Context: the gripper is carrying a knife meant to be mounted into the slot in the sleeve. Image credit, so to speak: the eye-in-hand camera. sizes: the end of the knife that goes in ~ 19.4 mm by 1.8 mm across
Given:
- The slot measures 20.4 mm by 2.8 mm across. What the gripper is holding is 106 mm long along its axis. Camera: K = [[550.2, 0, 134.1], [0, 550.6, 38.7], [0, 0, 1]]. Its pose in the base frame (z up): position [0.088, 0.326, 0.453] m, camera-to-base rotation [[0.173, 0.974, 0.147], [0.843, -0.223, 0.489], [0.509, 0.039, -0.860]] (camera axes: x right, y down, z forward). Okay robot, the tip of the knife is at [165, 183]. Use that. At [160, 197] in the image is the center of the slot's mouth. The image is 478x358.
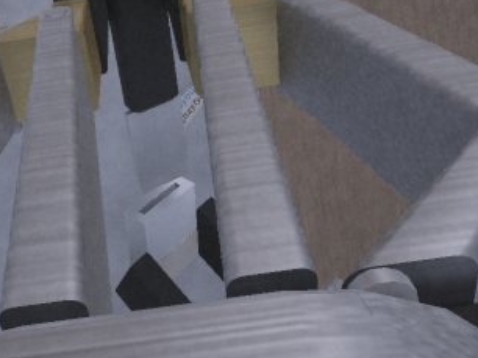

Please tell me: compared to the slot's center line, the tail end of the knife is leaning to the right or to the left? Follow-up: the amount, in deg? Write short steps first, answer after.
Tip at [165, 183]
50 mm back along its center line: [144, 55]
If it were straight, that would be at [153, 50]
The difference has a component of 9.3 px to the left
At about 3.24 px/mm, that's 9.3 / 3.24 = 2.9 mm
Its tail end leans asin(2.9 / 50) = 3° that way, so its tip points to the right
=> Left, 3°
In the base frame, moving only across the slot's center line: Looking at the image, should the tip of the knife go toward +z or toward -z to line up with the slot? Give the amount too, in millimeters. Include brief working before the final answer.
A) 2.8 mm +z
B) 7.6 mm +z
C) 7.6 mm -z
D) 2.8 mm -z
Move to the right ≈ -2.3 mm, along [0.08, 0.85, 0.53]
Move away from the viewer ≈ 7.8 mm, along [-0.24, 0.53, -0.82]
z: -2.3 × 0.53 + 7.8 × -0.82 = -7.6 mm
=> C
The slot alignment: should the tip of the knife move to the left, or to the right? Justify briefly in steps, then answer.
Tip at [165, 183], slot at [160, 197]
Gap along the axis ≈ 12.0 mm
Pushed straight in, it lands at [167, 211]
Its miss has a component of 6.4 px to the right
Scale that way ≈ 2.78 px/mm
Offset = 6.4 / 2.78 = 2.3 mm
=> Left
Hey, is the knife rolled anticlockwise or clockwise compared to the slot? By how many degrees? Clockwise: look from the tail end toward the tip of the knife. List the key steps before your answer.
Across its tip, its midline runs from [142, 193] to [187, 172]
Matched to the slot, that would run from [148, 198] to [181, 168]
So it's rolled about 20° clockwise
=> Clockwise, 20°
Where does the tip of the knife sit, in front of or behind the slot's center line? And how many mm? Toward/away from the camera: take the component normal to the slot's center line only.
In front, 7.8 mm
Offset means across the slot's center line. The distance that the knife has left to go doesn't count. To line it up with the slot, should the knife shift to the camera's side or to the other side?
the other side
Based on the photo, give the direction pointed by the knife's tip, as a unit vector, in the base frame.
[0.96, 0.13, -0.26]
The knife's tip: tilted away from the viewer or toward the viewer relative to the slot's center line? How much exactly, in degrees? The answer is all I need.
Away, 3°
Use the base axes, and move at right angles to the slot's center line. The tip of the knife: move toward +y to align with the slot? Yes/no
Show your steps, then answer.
Move to the right ≈ -2.3 mm, along [0.08, 0.85, 0.53]
Move away from the viewer ≈ 7.8 mm, along [-0.24, 0.53, -0.82]
y: -2.3 × 0.85 + 7.8 × 0.53 = 2.2 mm
=> Yes
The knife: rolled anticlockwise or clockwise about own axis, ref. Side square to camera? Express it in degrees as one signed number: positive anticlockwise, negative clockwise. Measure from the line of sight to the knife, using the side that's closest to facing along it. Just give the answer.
24
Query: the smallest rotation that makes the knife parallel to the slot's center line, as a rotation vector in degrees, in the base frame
[-1, -1, -4]
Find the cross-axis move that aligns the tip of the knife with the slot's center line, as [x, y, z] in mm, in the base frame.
[-2.0, 2.2, -7.5]
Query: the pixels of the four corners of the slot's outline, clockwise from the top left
[138, 210], [175, 181], [180, 184], [144, 213]
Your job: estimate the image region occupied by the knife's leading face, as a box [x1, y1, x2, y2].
[142, 172, 187, 194]
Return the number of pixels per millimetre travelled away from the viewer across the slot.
1.8
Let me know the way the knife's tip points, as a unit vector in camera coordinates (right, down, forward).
[0.15, 0.89, 0.43]
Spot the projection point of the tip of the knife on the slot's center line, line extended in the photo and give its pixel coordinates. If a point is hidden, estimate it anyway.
[157, 170]
